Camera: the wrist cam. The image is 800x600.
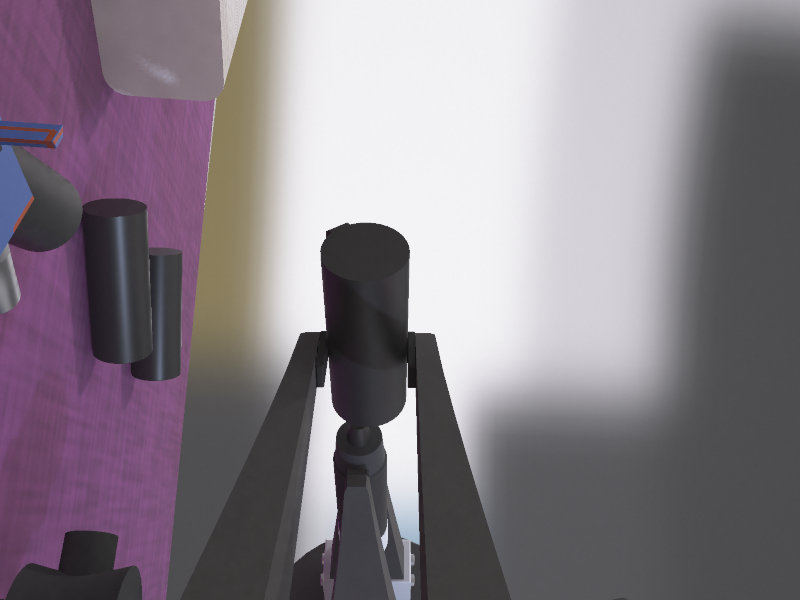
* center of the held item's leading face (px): [369, 397]
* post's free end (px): [358, 423]
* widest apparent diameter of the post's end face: 16 px
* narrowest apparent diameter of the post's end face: 13 px
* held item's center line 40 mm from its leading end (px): [365, 278]
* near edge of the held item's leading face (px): [370, 427]
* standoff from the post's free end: 11.3 mm
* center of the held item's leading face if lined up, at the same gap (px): [357, 395]
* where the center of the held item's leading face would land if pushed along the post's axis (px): [369, 425]

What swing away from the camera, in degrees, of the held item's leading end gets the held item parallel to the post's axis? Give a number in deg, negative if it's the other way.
0.0

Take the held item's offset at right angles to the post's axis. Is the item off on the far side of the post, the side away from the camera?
No

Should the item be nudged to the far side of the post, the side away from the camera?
Yes

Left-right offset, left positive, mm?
-2.8 mm

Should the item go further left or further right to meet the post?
left
